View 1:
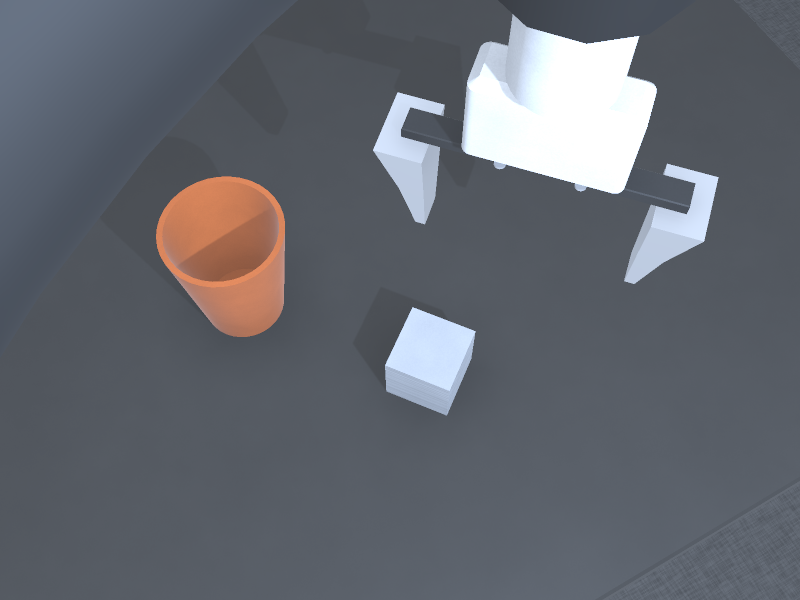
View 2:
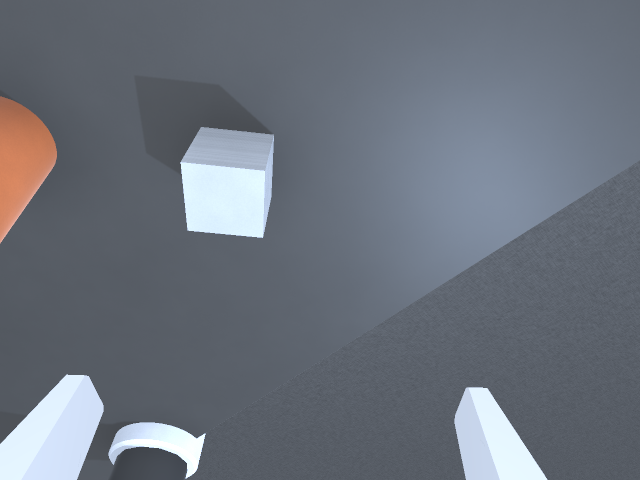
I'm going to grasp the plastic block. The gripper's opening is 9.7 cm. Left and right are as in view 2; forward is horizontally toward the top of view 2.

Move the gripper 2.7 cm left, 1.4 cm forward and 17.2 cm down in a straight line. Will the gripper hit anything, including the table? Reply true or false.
true
